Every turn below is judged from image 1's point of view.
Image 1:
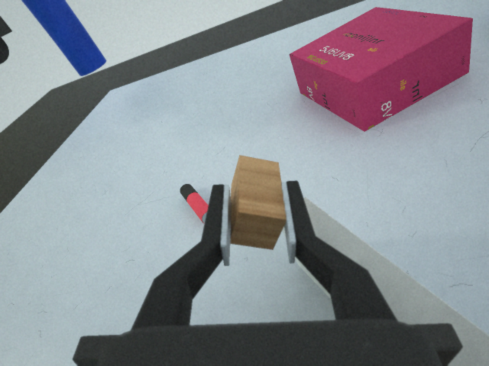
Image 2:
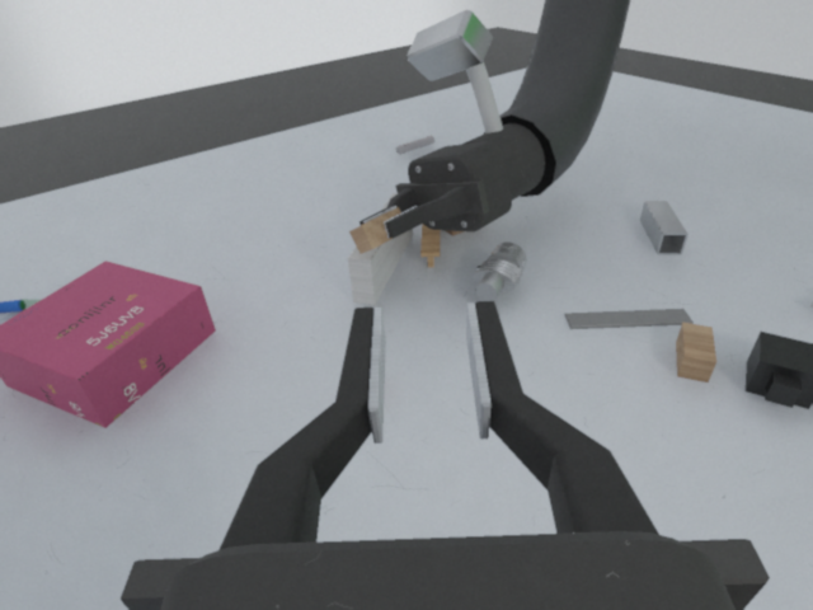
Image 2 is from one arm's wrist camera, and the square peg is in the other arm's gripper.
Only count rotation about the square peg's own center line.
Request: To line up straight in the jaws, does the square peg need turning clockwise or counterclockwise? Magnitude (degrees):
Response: 16.7 deg counterclockwise
